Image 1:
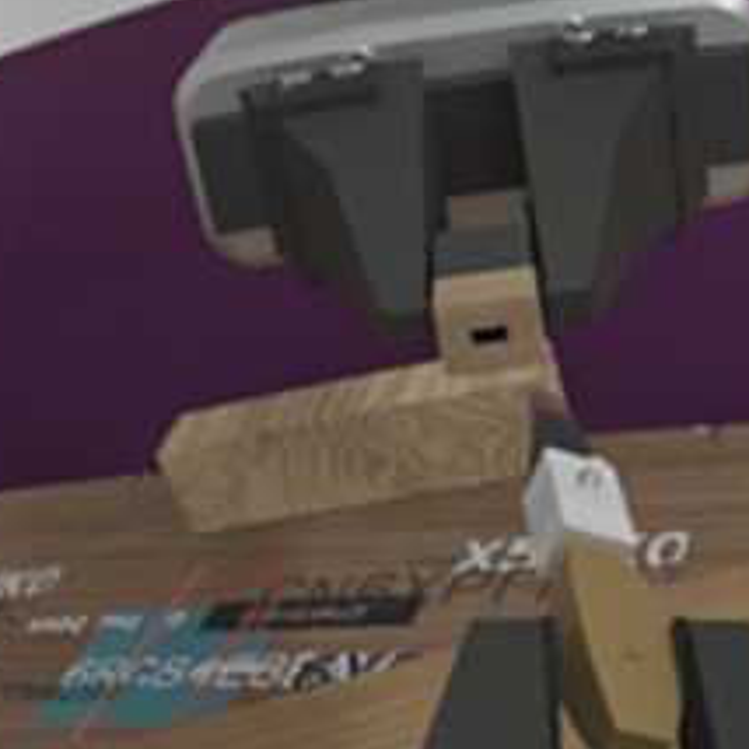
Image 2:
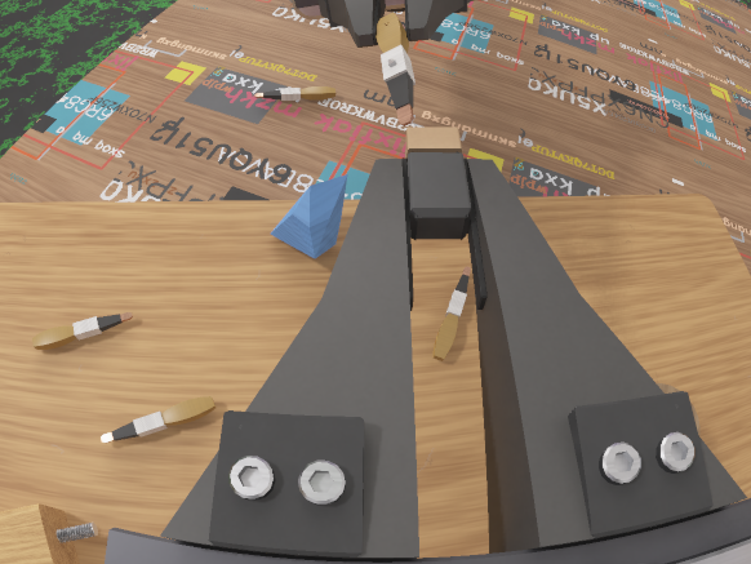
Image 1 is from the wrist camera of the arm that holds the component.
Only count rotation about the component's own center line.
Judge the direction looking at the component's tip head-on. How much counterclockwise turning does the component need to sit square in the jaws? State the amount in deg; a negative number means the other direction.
-20
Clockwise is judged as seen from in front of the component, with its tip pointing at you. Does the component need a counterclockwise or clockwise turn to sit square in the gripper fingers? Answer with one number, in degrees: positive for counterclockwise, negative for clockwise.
-20
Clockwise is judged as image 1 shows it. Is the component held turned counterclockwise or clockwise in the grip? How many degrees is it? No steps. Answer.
clockwise, 20°
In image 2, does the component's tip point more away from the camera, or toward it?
toward
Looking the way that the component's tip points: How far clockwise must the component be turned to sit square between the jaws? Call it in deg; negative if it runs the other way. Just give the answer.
-20
